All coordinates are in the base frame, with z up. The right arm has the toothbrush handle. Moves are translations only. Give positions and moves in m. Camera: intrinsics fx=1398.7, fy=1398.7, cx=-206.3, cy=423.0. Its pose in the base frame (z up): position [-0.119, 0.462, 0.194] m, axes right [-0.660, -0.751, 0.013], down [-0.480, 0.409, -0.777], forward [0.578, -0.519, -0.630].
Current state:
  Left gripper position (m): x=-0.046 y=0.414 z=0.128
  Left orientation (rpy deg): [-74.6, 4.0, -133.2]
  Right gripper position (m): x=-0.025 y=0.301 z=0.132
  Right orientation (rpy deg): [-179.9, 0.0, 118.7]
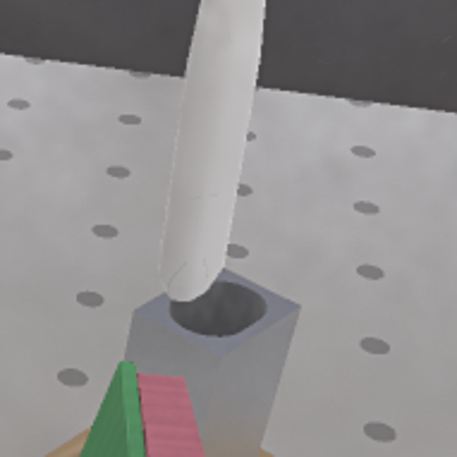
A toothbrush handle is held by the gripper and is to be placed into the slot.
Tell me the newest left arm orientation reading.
[-74.6, 4.0, -133.2]
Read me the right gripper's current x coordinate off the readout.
-0.025 m
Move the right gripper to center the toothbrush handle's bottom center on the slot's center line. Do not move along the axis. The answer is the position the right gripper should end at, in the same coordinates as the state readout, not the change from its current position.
x=-0.026 y=0.293 z=0.132
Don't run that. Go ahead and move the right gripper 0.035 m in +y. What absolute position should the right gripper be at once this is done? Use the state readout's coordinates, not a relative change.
x=-0.025 y=0.336 z=0.132
